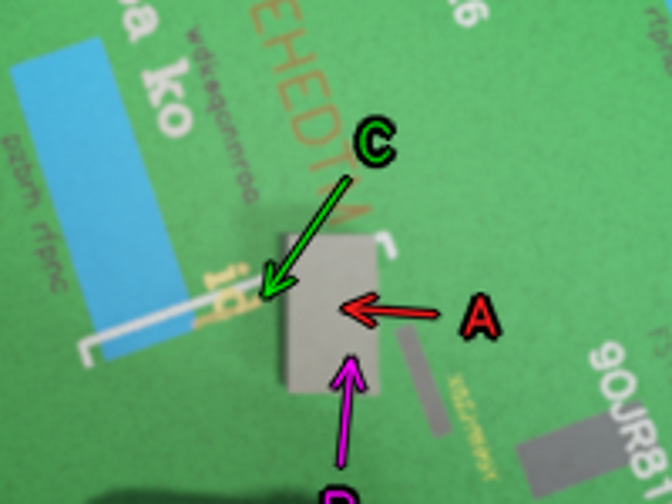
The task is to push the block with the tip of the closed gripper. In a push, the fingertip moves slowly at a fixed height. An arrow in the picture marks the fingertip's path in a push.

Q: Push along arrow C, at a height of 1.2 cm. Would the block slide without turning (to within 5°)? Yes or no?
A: No
